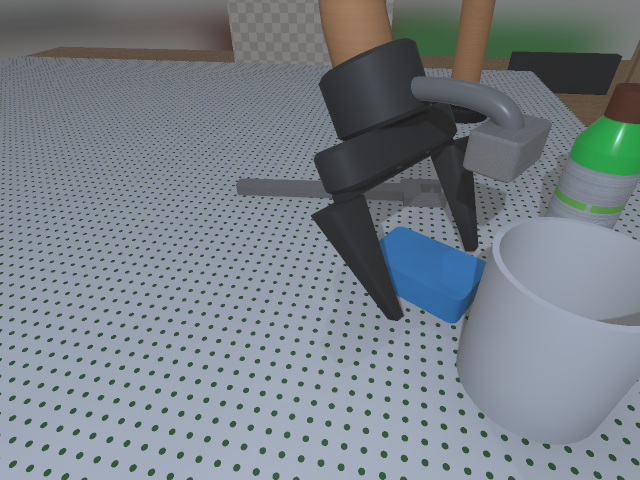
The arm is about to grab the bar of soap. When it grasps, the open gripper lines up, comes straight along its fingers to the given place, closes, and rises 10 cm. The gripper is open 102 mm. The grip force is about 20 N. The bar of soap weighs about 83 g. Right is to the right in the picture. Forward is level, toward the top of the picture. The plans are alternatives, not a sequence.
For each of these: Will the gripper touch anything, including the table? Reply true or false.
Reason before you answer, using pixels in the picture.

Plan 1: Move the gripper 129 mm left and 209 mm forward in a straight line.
Path of the gripper's tip: (437, 280) to (290, 165)
Height above the table: 9 mm to 9 mm
After 108 mm, a finger hits the wrench at (388, 191).
Answer: true

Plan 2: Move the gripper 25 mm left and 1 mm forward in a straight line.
Path of the gripper's tip: (437, 280) to (405, 280)
Height above the table: 9 mm to 8 mm
Nothing is in the way.
Answer: false

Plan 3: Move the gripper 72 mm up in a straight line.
Path of the gripper's tip: (437, 280) to (456, 200)
Height above the table: 9 mm to 81 mm
Nothing is in the way.
Answer: false

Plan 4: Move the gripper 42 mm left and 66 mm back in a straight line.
Path of the gripper's tip: (437, 280) to (397, 351)
Height above the table: 9 mm to 9 mm
After 25 mm, a finger hits the bar of soap at (466, 267).
Answer: true
